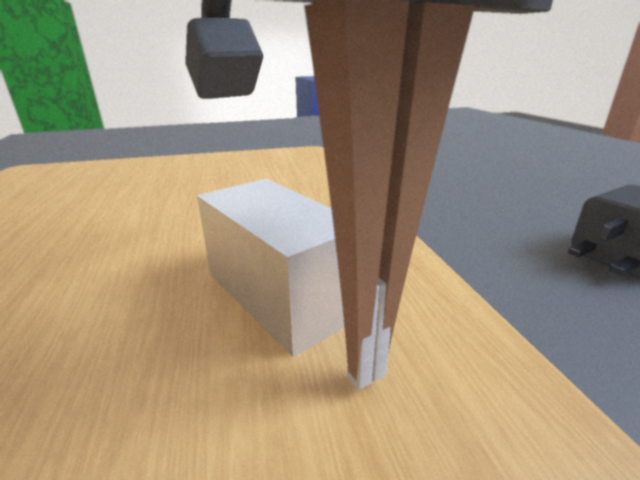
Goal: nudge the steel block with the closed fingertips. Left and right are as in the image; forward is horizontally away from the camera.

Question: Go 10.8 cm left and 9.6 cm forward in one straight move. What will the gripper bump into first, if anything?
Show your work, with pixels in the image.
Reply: Path of the gripper's tip: [366, 376] to [169, 252]
Height above the table: 0.5 cm to 0.5 cm
After 2.4 cm, a finger hits the steel block at [287, 257].
Answer: The steel block
